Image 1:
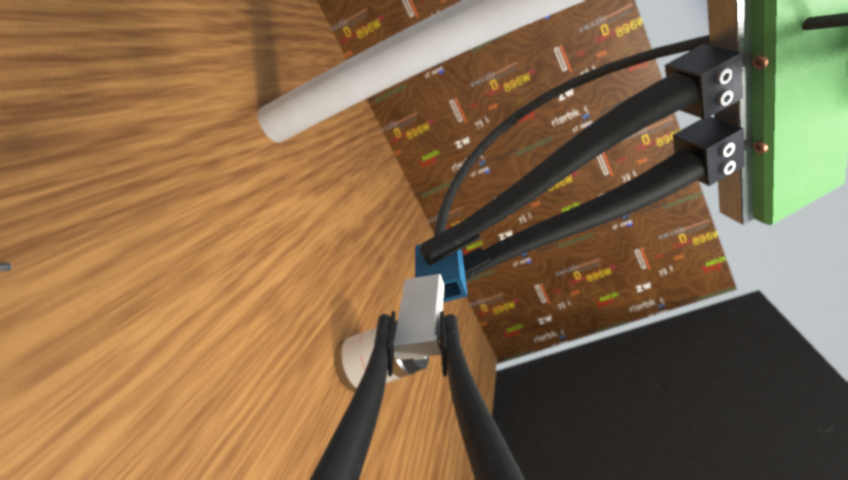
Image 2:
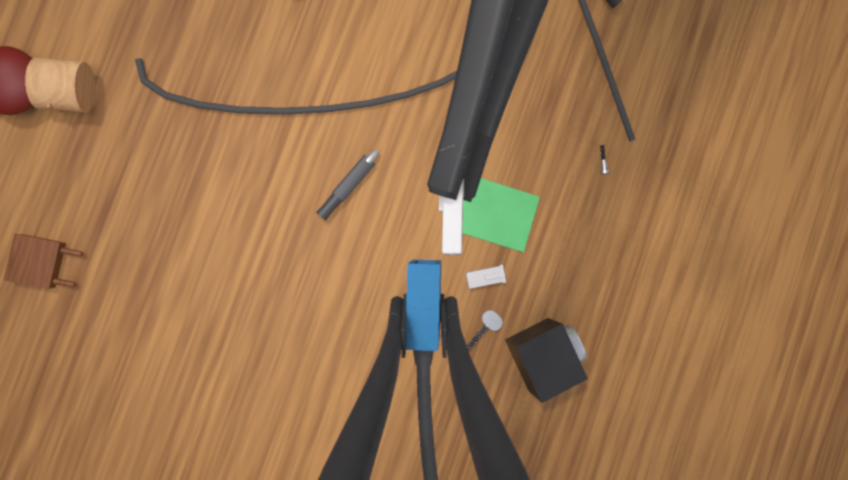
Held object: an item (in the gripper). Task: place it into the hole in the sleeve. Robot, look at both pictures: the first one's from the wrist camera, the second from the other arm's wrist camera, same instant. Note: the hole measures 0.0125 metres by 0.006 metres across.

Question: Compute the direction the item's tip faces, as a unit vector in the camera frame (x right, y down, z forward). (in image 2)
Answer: [-0.03, 1.00, -0.06]
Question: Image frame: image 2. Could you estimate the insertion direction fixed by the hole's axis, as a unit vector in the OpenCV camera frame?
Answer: [-0.02, 1.00, 0.04]
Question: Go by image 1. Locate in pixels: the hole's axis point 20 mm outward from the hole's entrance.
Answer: (443, 336)
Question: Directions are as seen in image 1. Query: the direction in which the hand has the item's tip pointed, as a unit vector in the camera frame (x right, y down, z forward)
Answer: [0.09, -0.61, 0.79]
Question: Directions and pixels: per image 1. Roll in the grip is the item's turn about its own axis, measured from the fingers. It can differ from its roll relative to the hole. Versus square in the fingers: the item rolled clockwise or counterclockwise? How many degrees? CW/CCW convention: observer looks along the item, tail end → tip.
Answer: 17 deg counterclockwise
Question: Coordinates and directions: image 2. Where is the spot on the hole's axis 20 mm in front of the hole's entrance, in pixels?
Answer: (426, 192)
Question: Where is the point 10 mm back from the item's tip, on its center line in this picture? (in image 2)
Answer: (453, 220)
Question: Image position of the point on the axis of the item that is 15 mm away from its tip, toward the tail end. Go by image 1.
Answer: (420, 316)
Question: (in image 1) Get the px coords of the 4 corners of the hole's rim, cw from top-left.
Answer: (420, 290), (456, 281), (461, 294), (426, 303)
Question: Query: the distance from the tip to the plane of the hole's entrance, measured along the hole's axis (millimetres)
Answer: 2.2
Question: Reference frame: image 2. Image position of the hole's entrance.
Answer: (425, 261)
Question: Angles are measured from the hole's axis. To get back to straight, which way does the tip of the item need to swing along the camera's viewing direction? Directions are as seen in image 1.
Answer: Away from the camera
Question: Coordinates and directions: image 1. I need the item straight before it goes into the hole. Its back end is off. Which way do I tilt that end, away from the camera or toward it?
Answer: Toward the camera.
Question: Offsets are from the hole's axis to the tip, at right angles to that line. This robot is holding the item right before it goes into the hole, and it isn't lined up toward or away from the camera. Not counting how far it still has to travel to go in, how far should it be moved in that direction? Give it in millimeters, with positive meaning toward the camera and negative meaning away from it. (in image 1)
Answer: -6.5 mm
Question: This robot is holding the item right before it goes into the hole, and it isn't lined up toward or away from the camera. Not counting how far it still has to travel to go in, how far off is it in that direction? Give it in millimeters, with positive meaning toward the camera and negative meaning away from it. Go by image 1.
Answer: +6.5 mm
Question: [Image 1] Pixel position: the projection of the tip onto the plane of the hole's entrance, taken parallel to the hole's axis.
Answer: (424, 278)
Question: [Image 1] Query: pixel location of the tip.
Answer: (424, 282)
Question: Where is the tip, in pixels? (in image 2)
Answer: (452, 254)
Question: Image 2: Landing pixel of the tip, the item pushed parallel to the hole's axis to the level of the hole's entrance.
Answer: (452, 261)
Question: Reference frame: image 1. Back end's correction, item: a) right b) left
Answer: a
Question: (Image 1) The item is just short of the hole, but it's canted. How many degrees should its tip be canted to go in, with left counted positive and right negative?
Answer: +5°
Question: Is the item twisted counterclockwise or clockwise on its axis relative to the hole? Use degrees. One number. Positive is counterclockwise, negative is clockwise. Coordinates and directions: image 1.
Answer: -2
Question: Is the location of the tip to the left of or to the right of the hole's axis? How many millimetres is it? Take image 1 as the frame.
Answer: 5.4 mm left
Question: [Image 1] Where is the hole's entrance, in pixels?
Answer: (441, 292)
